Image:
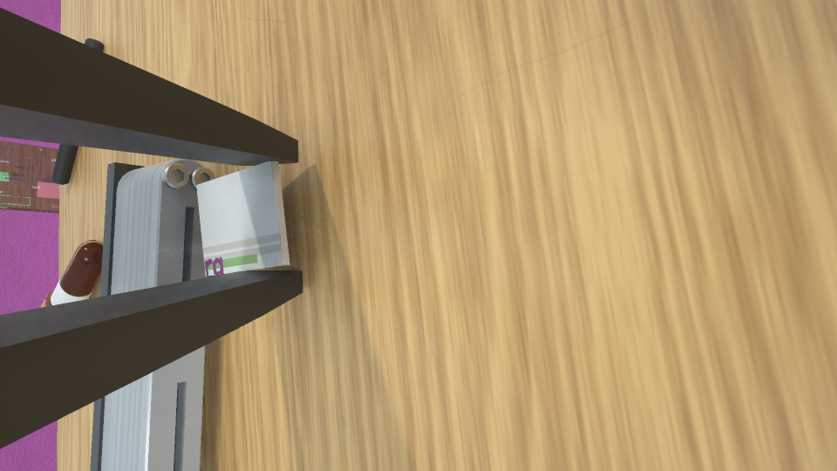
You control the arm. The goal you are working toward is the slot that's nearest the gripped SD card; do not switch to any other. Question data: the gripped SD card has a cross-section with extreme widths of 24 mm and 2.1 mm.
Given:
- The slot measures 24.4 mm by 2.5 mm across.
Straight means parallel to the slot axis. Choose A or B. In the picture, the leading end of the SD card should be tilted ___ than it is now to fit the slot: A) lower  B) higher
B

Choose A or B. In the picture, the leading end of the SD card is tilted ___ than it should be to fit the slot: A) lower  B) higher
A

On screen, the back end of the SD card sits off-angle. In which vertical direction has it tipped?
Up

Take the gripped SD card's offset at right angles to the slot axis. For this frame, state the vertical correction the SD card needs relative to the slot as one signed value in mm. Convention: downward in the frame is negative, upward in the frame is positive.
-5.6 mm

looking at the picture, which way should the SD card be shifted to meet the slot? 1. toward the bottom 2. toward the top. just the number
1

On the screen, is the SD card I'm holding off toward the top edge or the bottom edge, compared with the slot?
top

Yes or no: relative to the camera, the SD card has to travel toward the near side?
Yes

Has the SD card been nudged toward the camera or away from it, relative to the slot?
Away from it

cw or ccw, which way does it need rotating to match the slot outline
cw

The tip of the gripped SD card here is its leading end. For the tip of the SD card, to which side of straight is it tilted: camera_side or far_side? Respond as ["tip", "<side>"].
["tip", "camera_side"]

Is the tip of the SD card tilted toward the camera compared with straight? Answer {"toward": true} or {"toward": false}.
{"toward": true}

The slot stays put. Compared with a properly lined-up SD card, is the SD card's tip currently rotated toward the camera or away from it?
The tip is rotated 3.7° toward the camera.
